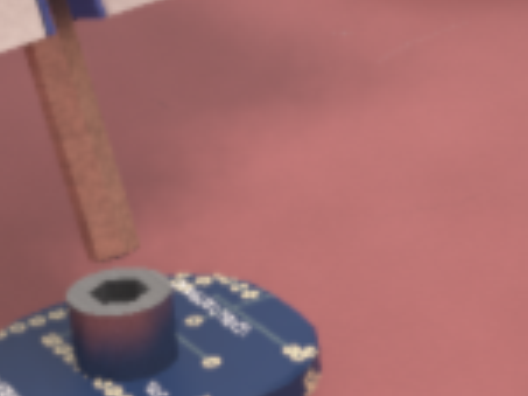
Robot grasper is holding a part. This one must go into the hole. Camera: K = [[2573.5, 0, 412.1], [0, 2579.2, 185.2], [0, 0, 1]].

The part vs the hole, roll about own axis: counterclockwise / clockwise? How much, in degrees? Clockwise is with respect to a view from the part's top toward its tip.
Unclear from this view: probably between 7° clockwise and 23° counterclockwise. A closer look or another angle would help.
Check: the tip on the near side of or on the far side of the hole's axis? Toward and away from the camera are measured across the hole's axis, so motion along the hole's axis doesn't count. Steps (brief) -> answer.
Tip at (115, 255), hole at (119, 291)
Gap along the axis ≈ 5.9 mm
Pushed straight in, it lands at (122, 313)
Its miss has a component of 22.5 px to the near side
Scale that way ≈ 4.84 px/mm
Offset = 22.5 / 4.84 = 4.6 mm
Answer: near side
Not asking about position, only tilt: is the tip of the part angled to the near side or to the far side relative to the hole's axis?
near side
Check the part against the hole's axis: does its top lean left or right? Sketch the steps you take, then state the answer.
Tip at (115, 255)
10 mm back along its center line: (83, 149)
If it were straight, that would be at (103, 153)
The difference has a component of 19.7 px left
At about 11.37 px/mm, that's 19.7 / 11.37 = 1.7 mm
Its top leans asin(1.7 / 10) = 10° that way, so its tip points right
Answer: left
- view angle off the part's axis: 79°
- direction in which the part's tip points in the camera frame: [0.26, 0.95, 0.19]
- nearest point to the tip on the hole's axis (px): (112, 233)
